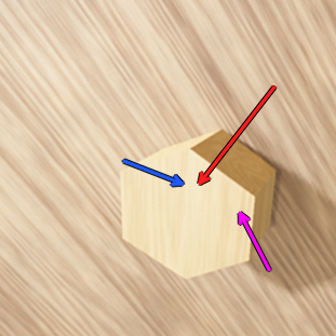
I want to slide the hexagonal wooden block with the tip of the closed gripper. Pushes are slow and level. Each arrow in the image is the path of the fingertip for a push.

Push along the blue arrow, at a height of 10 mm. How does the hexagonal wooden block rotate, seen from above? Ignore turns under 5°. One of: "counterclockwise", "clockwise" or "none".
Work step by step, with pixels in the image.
The push goes from [124, 161] to [181, 183].
In the image, it goes mostly right.
The center of mass is at [204, 202]. Projected to the push's height, it's at [212, 194].
The push's line passes through the center of mass.
Pushing right, through the center of mass, slides it with almost no turn.
Answer: none
